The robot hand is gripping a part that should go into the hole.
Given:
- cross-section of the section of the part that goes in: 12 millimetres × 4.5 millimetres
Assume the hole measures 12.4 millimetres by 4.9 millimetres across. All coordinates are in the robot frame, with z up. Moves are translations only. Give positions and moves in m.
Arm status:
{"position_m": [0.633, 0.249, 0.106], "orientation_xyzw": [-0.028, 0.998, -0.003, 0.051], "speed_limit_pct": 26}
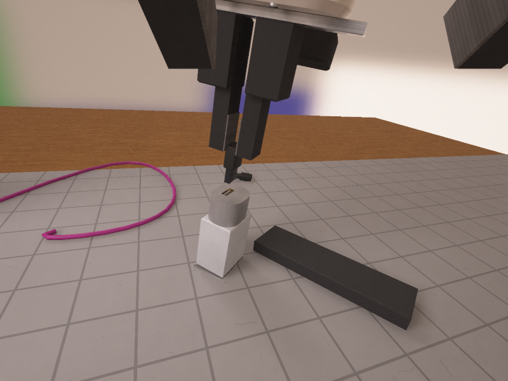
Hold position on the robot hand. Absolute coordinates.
[0.633, 0.249, 0.106]
